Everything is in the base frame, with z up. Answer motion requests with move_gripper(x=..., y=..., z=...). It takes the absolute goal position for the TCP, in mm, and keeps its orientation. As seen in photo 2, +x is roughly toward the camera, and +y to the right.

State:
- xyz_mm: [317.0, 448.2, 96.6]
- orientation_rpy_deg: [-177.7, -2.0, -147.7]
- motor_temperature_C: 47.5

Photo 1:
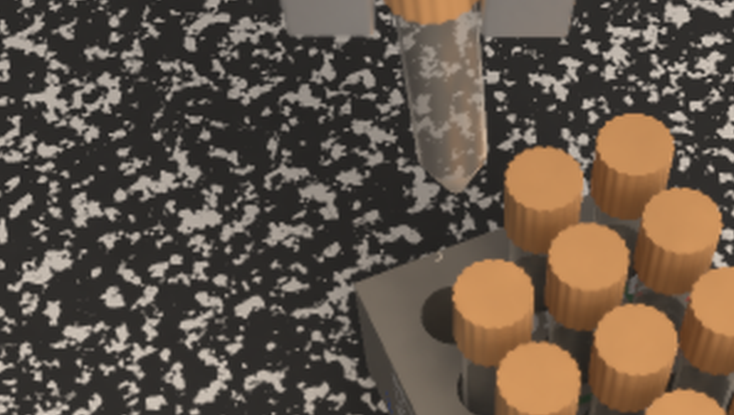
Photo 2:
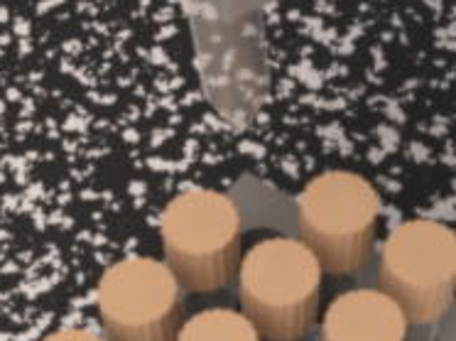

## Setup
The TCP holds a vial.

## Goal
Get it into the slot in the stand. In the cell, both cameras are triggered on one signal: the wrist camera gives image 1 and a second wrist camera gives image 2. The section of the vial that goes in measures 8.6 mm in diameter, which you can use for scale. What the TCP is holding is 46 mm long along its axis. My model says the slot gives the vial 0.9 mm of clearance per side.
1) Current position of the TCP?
[317.0, 448.2, 96.6]
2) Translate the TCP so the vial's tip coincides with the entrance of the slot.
move_gripper(x=314.7, y=450.3, z=61.0)
